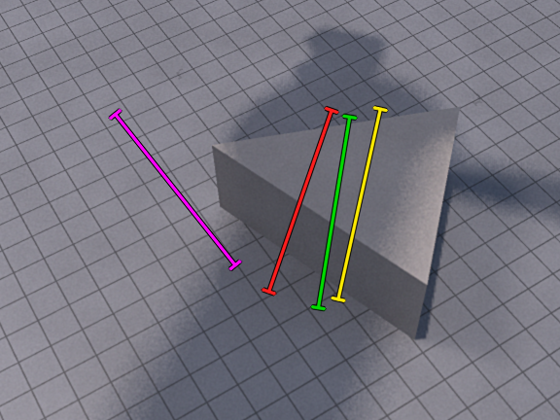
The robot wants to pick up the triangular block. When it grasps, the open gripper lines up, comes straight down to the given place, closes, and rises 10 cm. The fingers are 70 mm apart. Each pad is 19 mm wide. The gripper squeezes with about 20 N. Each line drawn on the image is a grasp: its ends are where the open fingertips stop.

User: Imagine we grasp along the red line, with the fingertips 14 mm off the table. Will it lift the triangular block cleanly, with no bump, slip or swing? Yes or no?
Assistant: Yes
